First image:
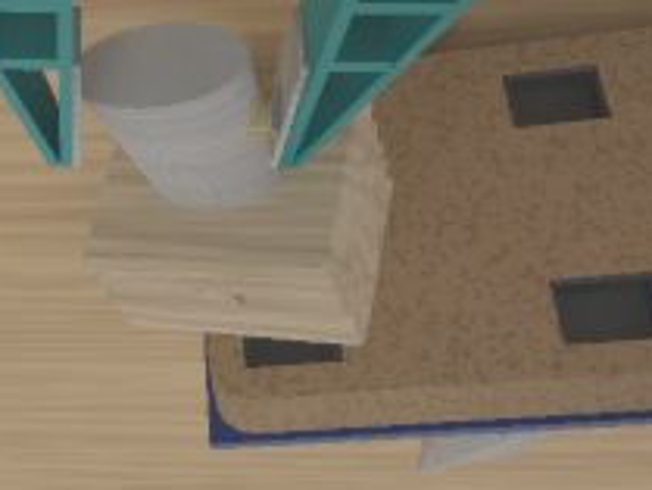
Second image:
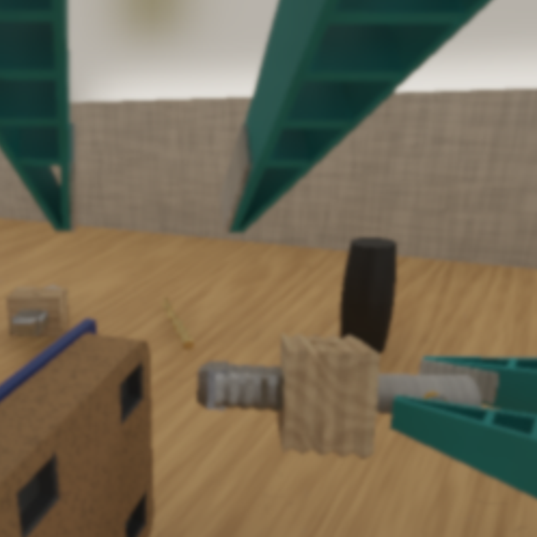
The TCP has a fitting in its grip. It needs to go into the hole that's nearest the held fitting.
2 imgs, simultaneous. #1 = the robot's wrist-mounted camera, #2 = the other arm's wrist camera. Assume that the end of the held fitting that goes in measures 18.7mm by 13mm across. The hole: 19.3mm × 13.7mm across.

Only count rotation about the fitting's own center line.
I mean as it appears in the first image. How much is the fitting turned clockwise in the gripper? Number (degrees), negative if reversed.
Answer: 16
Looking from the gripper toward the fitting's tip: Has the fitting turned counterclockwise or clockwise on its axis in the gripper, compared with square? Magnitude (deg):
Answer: Clockwise, 16°
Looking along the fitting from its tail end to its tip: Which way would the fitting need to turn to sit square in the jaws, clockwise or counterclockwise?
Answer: Counterclockwise
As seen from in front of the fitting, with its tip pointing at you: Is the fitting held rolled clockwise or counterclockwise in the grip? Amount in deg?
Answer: Counterclockwise, 16°
